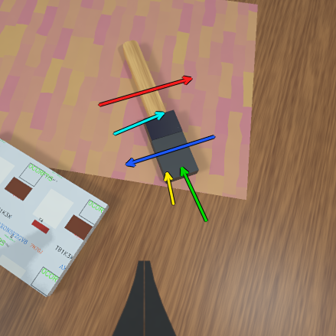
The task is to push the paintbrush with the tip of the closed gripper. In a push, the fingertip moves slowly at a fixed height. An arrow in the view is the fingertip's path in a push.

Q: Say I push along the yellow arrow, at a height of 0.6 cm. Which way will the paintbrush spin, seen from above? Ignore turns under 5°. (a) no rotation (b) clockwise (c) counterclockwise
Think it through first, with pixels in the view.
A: The push goes from (173, 203) to (167, 173).
In the view, it goes mostly up.
The center of mass is at (157, 114).
The push's line passes through the center of mass.
Pushing up, through the center of mass, slides it with almost no turn.
Answer: a
